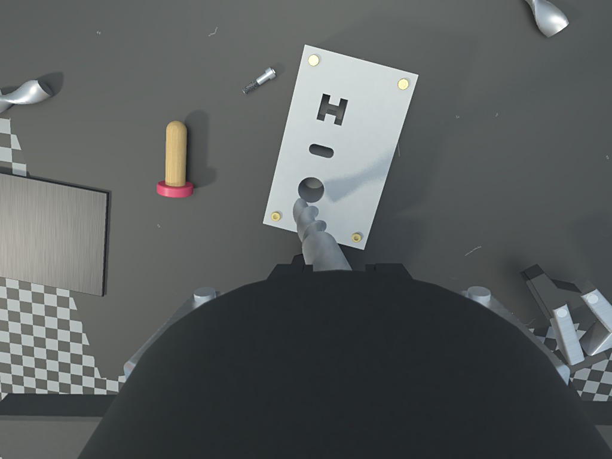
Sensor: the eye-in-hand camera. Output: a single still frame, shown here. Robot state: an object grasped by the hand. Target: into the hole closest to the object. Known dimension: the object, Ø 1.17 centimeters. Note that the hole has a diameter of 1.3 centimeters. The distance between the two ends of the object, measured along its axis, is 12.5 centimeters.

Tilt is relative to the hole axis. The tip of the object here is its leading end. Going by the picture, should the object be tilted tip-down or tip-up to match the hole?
tip-up
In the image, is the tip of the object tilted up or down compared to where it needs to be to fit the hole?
down
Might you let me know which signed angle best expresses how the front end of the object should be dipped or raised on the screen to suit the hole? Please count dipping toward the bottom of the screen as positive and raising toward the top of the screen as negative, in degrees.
-5°
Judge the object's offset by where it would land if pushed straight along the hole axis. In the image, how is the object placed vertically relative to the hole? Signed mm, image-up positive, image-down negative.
-6.2 mm
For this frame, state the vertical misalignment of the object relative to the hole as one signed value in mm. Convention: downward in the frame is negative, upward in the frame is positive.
-6.2 mm
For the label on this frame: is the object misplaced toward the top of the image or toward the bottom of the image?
Bottom
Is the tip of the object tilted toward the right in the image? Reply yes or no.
no
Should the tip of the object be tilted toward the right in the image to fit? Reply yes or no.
yes
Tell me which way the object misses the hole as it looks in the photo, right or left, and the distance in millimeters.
Left, 2.6 millimeters
